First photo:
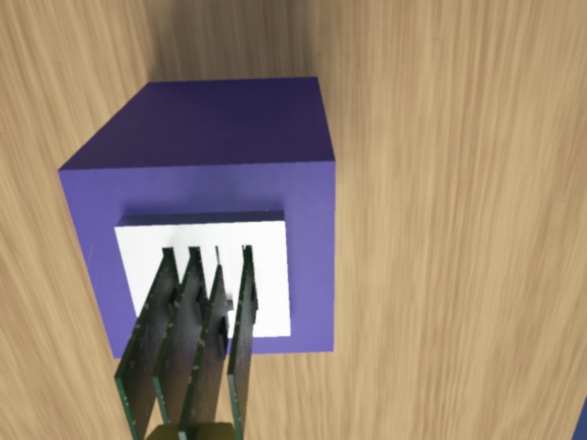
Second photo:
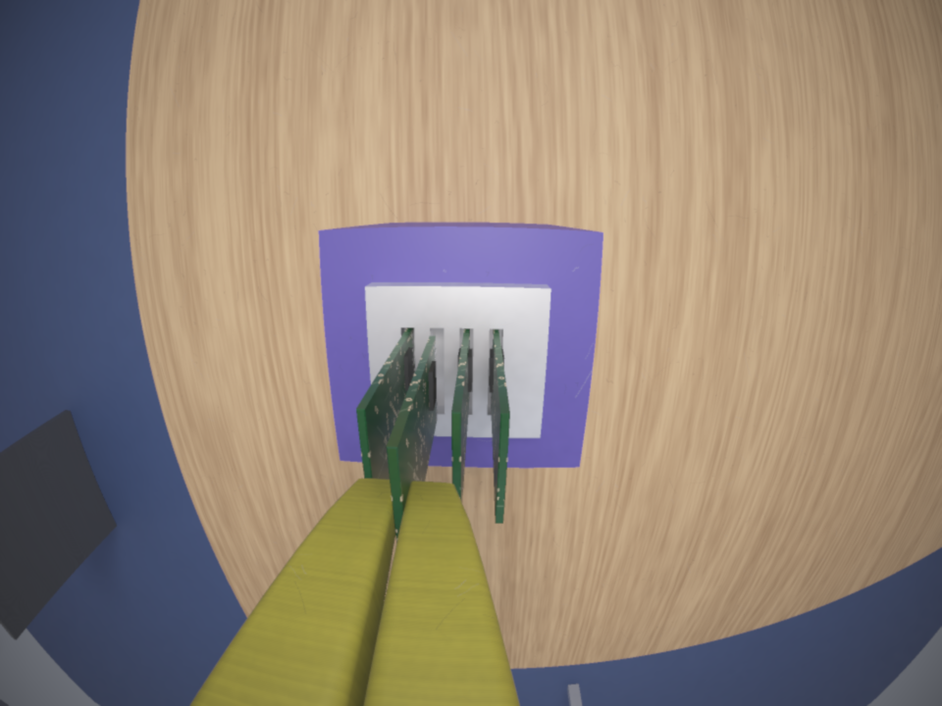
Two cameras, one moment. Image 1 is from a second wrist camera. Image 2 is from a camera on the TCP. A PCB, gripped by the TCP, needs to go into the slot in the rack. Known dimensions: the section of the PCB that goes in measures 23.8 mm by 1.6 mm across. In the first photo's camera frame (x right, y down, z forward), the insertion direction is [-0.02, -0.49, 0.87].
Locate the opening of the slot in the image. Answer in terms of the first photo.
(225, 279)
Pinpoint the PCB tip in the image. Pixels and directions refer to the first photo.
(223, 296)
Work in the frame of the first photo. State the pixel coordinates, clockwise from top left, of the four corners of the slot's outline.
(214, 245), (226, 244), (234, 311), (223, 311)
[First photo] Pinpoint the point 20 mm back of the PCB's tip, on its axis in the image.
(214, 344)
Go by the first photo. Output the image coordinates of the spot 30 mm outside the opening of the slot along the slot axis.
(211, 350)
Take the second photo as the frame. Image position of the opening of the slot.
(437, 372)
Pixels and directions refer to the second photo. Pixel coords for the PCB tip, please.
(433, 378)
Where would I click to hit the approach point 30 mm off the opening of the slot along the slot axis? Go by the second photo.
(424, 421)
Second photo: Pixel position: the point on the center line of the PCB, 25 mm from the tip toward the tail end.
(421, 422)
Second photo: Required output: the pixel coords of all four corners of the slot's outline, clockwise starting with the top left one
(429, 327), (443, 327), (444, 414), (431, 413)
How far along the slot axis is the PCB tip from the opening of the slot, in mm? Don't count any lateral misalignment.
7.0 mm
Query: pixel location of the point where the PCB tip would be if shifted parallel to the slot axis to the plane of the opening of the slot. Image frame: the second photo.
(436, 369)
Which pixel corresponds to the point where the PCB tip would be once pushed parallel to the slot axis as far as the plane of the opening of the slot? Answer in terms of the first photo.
(226, 281)
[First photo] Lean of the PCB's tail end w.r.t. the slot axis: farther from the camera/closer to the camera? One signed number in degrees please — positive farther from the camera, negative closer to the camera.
0
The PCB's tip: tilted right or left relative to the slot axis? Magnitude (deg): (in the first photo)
0°
